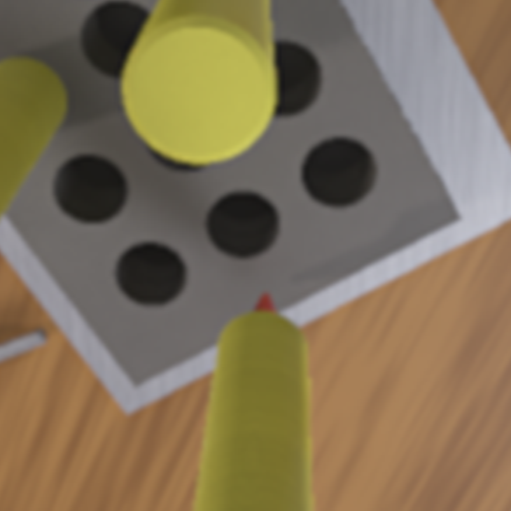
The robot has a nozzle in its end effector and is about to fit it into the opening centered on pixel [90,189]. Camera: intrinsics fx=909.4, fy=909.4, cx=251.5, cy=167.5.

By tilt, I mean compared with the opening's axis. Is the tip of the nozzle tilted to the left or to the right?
The tip is tilted to the right.
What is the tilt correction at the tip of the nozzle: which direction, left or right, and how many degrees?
Left, 2°
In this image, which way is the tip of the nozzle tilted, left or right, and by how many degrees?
Right, 2 degrees
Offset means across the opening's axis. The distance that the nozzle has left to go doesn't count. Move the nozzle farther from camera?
No
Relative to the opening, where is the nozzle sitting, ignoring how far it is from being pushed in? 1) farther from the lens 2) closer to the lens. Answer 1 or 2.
1
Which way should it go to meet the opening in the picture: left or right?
Left
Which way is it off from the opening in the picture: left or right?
Right
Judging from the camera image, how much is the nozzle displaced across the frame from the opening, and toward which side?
38.3 mm toward the right
